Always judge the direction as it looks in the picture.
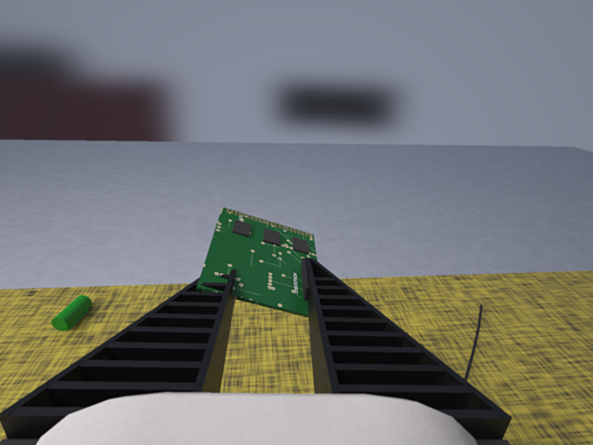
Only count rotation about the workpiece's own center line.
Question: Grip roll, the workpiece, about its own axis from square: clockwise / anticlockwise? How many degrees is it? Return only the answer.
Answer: 17° clockwise
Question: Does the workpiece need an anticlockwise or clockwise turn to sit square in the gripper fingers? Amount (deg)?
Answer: 17° anticlockwise
